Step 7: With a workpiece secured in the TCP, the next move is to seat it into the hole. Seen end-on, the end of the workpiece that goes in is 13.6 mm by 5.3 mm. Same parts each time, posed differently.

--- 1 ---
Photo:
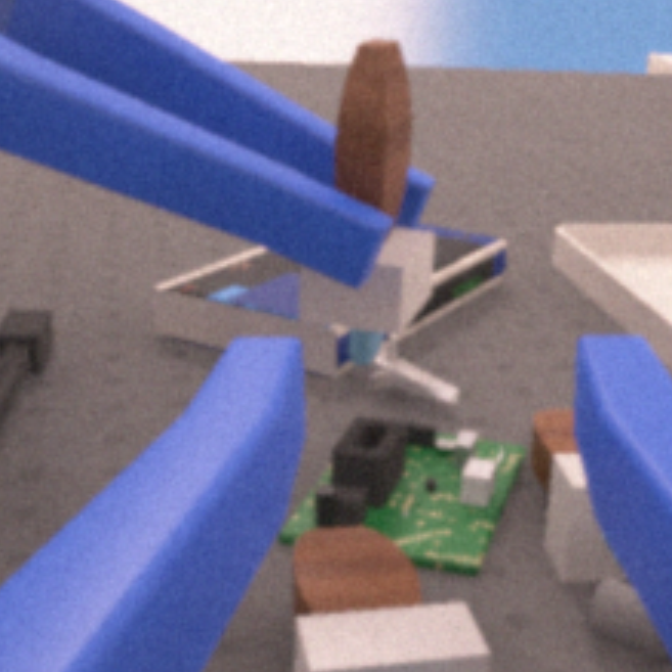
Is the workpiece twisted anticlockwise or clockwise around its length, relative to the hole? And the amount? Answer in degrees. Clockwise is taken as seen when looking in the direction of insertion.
0 degrees

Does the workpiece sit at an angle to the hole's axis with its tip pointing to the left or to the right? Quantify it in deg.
0 degrees

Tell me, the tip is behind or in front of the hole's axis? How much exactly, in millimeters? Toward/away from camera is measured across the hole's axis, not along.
in front, 2 mm

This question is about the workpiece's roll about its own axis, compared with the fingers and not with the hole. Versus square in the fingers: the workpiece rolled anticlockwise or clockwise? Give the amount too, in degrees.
0 degrees

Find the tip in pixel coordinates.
(365, 356)

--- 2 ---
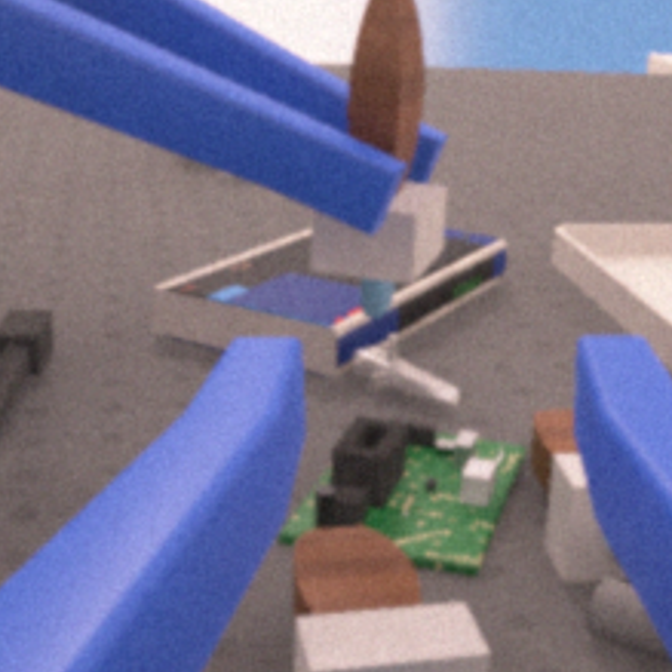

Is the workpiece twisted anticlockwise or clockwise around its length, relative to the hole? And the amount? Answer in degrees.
0 degrees

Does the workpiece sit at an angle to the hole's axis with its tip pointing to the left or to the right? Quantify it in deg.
0 degrees

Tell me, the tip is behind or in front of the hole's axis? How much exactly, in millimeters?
0 mm

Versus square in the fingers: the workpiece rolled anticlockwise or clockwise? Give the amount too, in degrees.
0 degrees

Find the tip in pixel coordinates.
(376, 310)

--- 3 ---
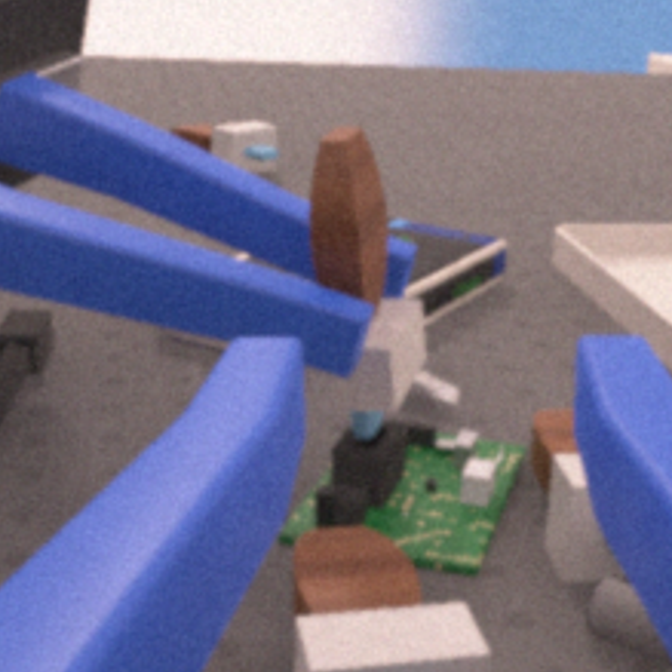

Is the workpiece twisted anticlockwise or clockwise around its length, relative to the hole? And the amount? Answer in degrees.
0 degrees

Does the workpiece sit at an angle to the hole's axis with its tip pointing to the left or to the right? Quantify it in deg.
right, 7 degrees

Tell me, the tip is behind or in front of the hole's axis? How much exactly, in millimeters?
behind, 2 mm

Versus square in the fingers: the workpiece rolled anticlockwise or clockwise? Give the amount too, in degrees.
0 degrees

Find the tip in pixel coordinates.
(369, 427)

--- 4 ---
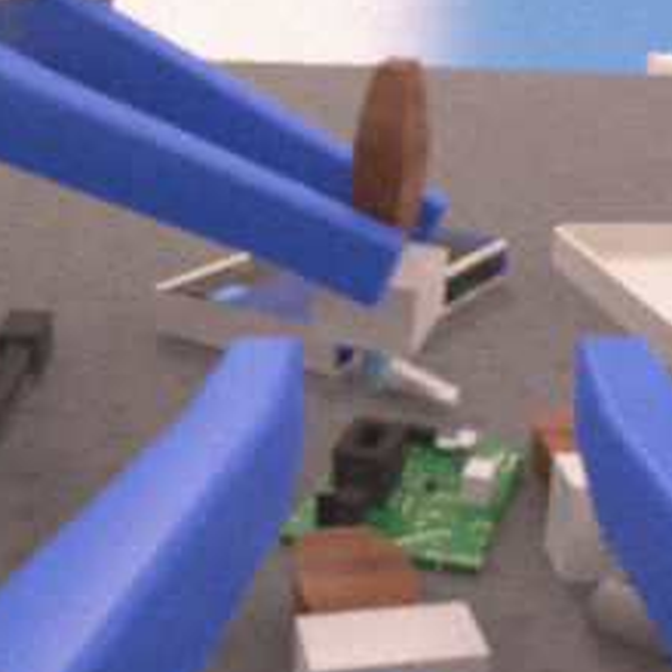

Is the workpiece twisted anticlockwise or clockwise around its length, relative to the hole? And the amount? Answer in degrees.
0 degrees

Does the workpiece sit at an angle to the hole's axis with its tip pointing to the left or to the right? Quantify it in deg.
left, 1 degree

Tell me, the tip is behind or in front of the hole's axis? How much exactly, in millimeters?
in front, 4 mm

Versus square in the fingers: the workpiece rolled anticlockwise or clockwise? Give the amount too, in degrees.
0 degrees

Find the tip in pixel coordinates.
(375, 372)

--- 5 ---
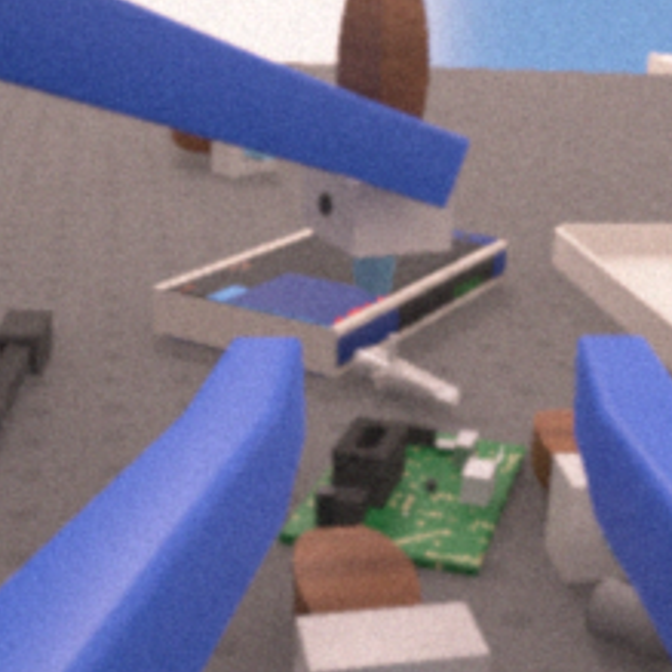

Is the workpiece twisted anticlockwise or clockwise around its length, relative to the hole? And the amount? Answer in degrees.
anticlockwise, 41 degrees

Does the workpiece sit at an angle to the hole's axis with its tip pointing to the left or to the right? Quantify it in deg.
0 degrees

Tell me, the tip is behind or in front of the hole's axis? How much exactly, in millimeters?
in front, 6 mm

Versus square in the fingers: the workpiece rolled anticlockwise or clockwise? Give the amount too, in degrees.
0 degrees

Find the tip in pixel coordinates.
(372, 288)

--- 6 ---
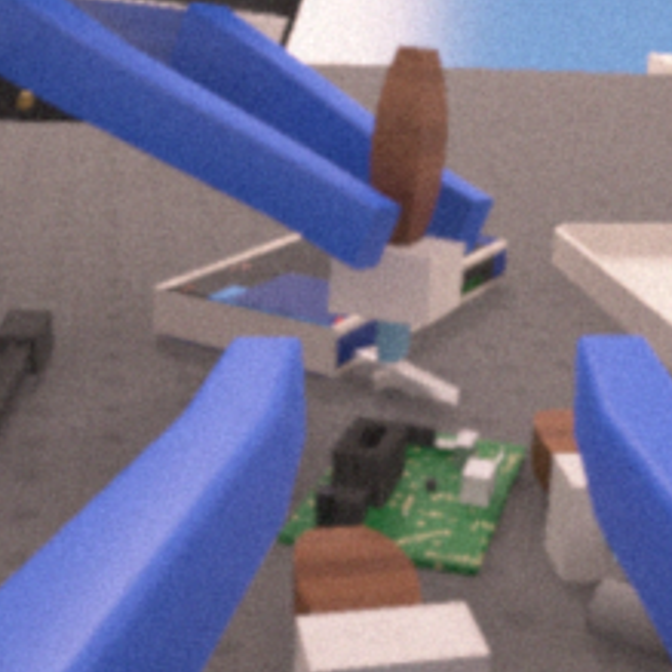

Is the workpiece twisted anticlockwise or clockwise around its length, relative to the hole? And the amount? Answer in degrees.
clockwise, 3 degrees

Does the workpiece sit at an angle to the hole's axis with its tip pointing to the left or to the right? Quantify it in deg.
left, 2 degrees

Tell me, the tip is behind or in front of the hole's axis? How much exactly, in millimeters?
behind, 1 mm

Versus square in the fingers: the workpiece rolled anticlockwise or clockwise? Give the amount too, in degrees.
anticlockwise, 18 degrees

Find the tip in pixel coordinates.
(391, 358)

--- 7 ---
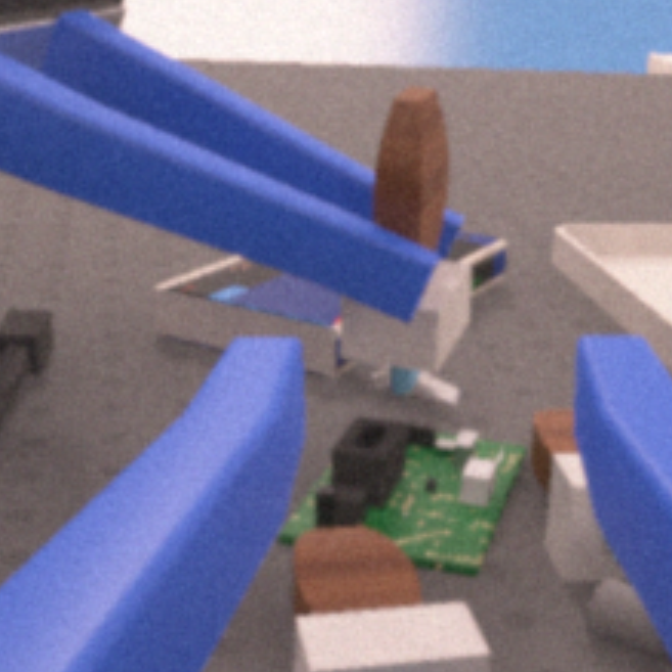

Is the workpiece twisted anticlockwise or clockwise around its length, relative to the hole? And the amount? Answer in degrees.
clockwise, 3 degrees

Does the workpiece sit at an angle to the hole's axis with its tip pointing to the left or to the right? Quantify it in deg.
right, 1 degree

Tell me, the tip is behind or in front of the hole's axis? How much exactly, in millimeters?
behind, 8 mm

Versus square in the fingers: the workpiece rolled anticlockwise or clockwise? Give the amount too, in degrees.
clockwise, 6 degrees

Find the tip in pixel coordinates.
(405, 383)

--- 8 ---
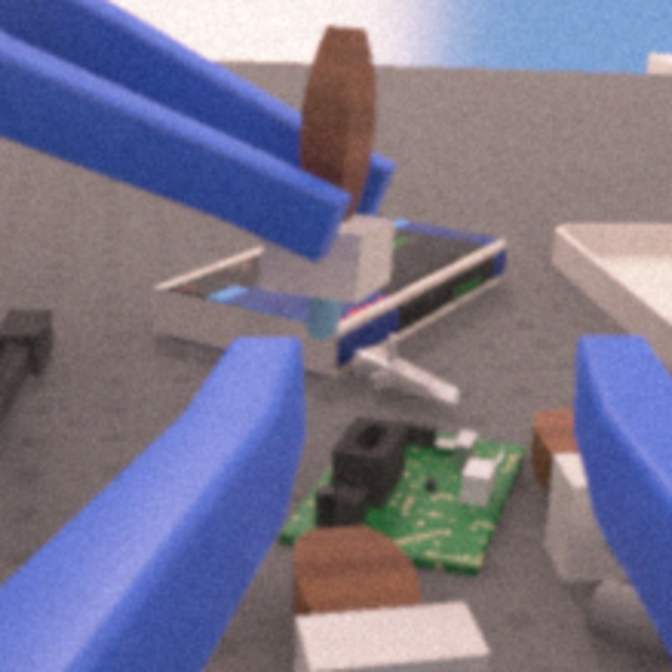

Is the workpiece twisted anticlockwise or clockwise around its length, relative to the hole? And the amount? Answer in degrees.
0 degrees

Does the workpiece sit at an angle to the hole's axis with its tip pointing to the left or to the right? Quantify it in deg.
left, 2 degrees

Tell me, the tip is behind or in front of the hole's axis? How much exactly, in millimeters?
behind, 8 mm

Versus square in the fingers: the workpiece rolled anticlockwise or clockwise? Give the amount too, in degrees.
0 degrees

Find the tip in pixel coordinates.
(323, 334)
